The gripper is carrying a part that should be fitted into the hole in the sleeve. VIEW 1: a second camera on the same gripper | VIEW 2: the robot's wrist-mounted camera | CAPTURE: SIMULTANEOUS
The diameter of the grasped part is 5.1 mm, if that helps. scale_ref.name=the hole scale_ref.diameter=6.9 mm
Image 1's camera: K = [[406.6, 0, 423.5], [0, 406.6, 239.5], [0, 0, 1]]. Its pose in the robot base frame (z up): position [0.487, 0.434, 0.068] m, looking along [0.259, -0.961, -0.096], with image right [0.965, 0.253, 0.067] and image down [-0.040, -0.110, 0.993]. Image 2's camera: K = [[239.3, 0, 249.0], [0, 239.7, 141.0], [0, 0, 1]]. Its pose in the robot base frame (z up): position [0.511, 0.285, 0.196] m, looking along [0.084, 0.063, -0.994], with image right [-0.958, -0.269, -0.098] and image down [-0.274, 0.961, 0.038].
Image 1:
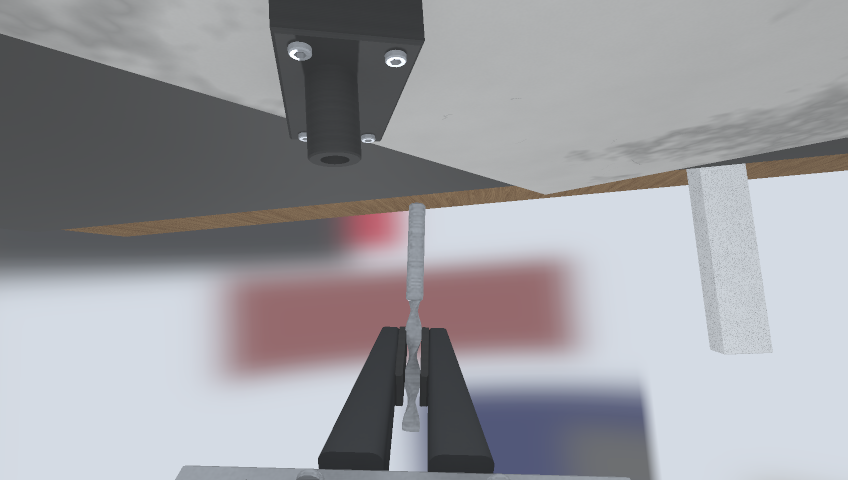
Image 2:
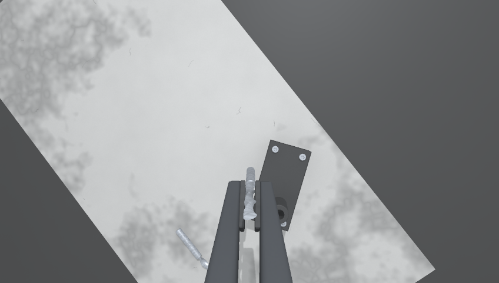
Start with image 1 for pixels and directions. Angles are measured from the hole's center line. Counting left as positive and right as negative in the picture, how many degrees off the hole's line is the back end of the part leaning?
6°
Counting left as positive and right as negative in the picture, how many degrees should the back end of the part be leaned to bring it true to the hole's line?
-6°
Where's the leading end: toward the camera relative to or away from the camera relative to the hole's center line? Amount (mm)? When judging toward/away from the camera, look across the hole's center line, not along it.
28.1 mm away
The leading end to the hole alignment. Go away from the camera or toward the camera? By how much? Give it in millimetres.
28.1 mm toward
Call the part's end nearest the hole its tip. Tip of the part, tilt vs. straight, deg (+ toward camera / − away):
-5°
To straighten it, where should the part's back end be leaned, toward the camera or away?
It should be leaned away from the camera.
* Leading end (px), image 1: [417, 204]
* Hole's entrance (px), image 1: [335, 160]
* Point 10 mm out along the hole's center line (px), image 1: [337, 200]
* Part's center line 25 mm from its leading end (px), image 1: [415, 284]
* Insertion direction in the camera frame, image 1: [-0.07, -0.99, 0.10]
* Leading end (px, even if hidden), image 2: [250, 170]
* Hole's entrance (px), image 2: [279, 214]
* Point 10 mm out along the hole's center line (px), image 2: [279, 220]
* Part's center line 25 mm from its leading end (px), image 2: [250, 182]
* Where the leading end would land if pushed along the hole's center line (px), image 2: [251, 168]
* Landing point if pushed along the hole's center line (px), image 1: [415, 183]
